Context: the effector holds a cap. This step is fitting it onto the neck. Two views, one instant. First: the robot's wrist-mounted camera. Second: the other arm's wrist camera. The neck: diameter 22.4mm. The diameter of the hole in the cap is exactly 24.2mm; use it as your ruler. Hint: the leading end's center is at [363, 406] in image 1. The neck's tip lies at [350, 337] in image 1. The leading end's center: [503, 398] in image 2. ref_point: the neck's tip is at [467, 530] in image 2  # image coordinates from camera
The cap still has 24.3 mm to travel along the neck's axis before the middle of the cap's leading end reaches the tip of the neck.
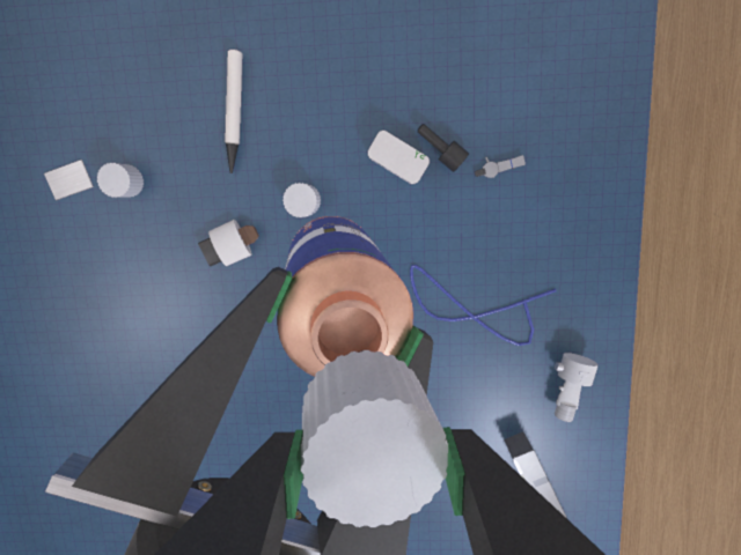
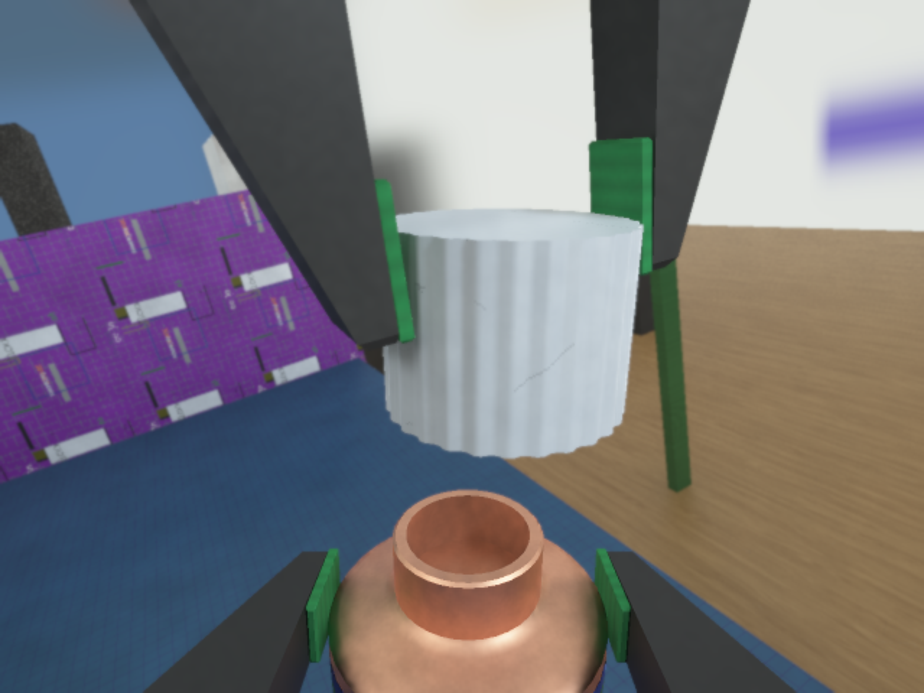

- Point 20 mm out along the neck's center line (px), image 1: [357, 369]
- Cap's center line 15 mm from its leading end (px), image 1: [372, 444]
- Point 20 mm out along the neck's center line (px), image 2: [468, 408]
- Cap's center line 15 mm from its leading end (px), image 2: [506, 279]
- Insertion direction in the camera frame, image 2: [0.00, 0.94, 0.33]
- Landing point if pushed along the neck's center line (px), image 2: [499, 559]
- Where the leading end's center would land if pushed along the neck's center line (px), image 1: [354, 361]

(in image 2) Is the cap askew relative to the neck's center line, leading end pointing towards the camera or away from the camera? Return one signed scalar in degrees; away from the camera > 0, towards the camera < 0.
0

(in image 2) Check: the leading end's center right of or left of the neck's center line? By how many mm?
4.5 mm right

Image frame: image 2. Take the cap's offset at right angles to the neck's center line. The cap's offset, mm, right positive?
4.5 mm

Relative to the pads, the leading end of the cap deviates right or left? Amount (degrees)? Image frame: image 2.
7° left

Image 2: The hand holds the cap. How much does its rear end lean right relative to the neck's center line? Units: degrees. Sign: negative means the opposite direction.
0

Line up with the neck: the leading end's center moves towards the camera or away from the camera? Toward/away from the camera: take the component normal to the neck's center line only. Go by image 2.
Away

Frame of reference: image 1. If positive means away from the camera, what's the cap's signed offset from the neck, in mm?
+7.6 mm
